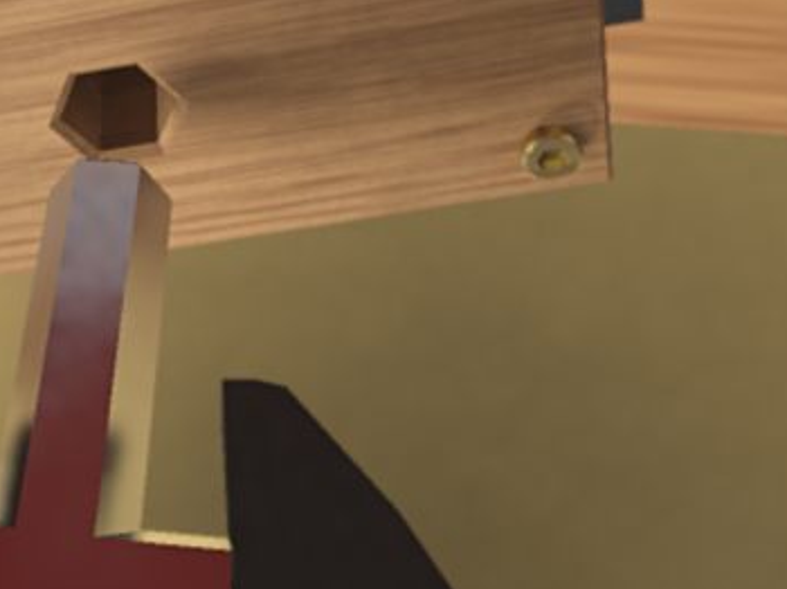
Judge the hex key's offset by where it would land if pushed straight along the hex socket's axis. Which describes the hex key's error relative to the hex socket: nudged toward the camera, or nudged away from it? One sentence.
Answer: It's nudged toward the camera.

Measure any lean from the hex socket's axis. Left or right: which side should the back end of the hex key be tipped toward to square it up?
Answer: Right

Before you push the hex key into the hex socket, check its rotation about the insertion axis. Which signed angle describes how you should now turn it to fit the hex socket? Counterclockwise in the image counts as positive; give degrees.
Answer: +11.3°

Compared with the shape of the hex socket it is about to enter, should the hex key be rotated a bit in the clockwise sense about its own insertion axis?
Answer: No

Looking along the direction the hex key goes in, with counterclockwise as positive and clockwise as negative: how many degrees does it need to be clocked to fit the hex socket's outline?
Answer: 11.3°

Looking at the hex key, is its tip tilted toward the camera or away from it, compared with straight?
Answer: toward

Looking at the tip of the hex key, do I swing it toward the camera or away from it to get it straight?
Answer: Away
